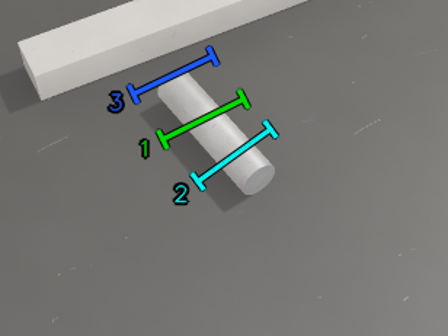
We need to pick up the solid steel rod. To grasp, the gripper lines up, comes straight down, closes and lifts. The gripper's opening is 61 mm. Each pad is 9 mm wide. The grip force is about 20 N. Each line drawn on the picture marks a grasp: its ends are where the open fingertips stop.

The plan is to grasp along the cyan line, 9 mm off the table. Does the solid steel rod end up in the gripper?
Yes.
